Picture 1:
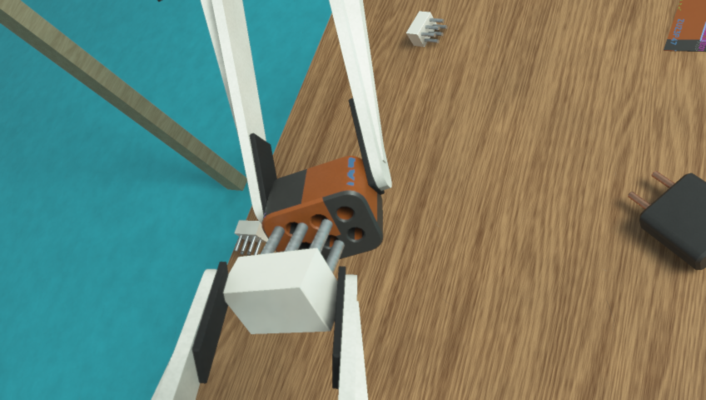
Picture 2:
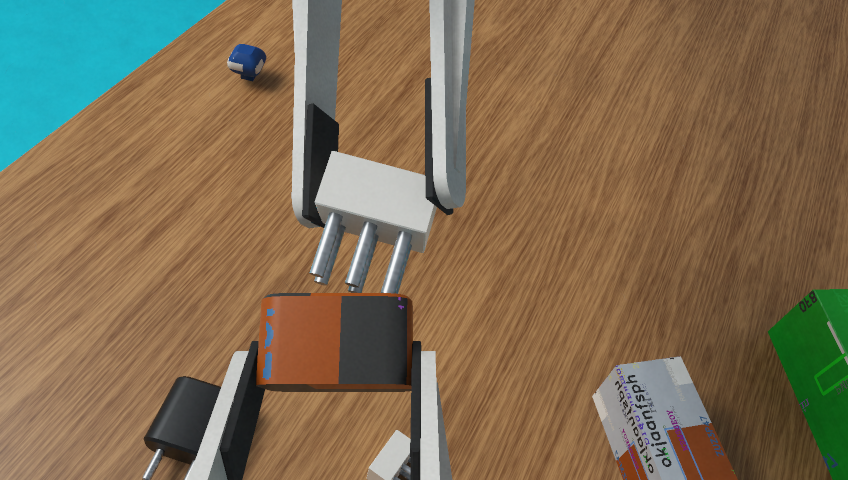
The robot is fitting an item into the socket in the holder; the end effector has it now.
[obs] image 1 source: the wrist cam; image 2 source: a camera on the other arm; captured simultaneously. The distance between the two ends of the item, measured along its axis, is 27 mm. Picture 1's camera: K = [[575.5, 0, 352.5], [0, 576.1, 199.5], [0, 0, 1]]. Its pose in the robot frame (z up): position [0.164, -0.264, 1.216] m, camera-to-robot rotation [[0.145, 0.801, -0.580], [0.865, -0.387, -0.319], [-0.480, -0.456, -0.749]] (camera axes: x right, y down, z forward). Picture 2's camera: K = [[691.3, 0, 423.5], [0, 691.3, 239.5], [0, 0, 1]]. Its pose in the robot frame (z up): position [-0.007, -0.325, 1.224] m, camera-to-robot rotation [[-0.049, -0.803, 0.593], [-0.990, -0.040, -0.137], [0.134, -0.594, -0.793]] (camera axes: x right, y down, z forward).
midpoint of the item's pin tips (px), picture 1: [309, 237]
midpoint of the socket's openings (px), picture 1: [324, 232]
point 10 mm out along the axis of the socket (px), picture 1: [322, 255]
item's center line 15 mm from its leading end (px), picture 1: [290, 276]
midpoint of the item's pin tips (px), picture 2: [353, 289]
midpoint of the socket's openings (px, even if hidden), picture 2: [336, 302]
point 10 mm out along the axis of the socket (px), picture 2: [337, 259]
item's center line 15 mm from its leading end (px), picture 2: [372, 226]
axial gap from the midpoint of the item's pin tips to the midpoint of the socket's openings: 0.003 m
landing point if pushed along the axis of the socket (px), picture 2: [352, 301]
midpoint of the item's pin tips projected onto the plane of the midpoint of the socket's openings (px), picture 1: [309, 231]

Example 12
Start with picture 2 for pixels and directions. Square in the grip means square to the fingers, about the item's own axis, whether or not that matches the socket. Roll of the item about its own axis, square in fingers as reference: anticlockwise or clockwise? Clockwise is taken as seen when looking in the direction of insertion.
anticlockwise

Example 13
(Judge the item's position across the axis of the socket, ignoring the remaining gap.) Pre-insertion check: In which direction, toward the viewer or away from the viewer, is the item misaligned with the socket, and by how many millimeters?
Toward the viewer, 2 mm

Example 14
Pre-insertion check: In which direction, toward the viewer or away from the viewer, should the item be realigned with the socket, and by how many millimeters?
Away from the viewer, 2 mm

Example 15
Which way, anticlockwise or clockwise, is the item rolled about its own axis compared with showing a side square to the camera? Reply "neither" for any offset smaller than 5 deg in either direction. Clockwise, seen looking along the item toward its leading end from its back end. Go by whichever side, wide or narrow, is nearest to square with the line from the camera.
clockwise

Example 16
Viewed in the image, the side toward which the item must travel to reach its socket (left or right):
Left

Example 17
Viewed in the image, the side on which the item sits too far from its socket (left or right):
Right

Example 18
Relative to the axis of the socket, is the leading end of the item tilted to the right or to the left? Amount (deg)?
15 deg left

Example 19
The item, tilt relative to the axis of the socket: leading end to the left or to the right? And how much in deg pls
15 deg left
